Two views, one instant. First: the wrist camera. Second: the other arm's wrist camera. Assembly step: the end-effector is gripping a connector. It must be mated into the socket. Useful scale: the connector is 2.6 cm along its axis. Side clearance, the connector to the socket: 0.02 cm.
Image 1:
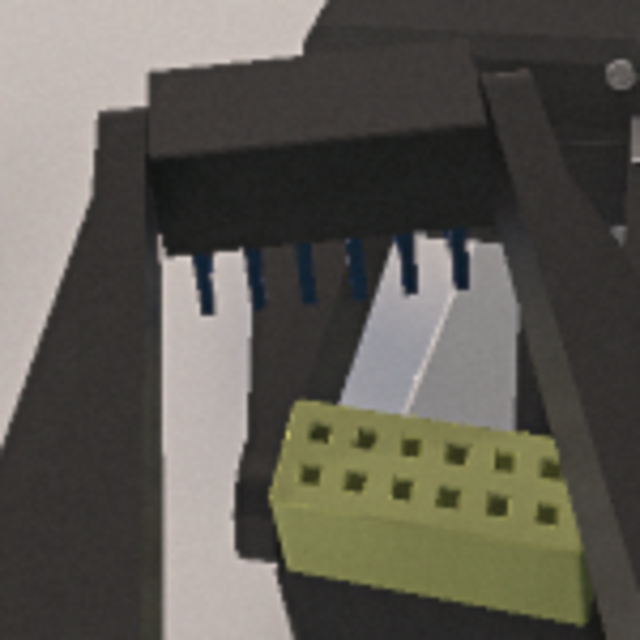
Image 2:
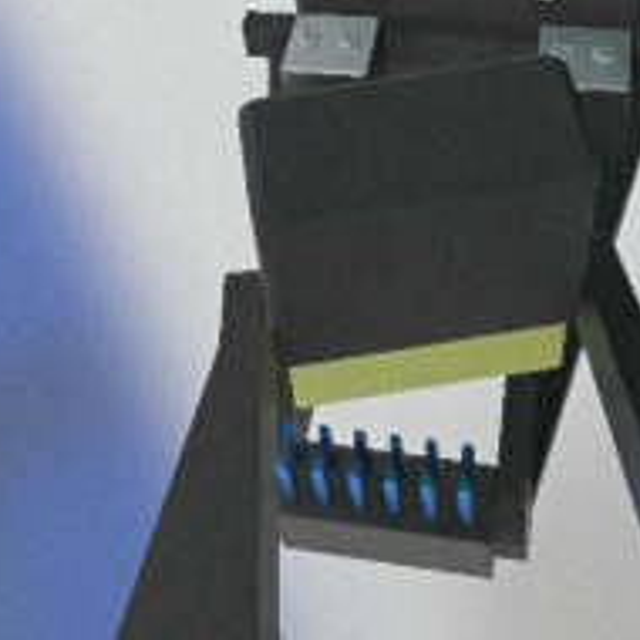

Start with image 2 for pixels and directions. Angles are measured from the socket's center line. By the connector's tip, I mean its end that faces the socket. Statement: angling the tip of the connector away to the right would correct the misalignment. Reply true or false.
true
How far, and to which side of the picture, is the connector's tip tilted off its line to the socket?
4° to the left
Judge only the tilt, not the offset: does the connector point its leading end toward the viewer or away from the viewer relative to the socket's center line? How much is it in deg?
0°
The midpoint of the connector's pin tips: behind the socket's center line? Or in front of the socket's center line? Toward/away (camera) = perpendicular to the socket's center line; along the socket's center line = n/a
in front
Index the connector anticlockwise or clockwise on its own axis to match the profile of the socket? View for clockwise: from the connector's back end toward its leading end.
clockwise
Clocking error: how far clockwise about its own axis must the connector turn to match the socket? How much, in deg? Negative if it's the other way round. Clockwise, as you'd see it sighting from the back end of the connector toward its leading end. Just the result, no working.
18
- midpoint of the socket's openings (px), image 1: [429, 471]
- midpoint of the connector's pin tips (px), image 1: [332, 275]
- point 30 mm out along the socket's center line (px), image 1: [395, 284]
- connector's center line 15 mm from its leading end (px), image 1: [320, 172]
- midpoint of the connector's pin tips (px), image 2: [374, 455]
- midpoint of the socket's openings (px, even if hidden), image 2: [419, 339]
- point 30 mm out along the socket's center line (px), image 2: [421, 442]
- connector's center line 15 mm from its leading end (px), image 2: [384, 497]
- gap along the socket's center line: 28 mm
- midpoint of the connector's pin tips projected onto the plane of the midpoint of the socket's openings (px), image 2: [366, 358]
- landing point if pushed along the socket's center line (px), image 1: [368, 449]
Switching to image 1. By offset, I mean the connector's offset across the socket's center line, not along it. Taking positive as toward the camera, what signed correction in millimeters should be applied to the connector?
+4 mm
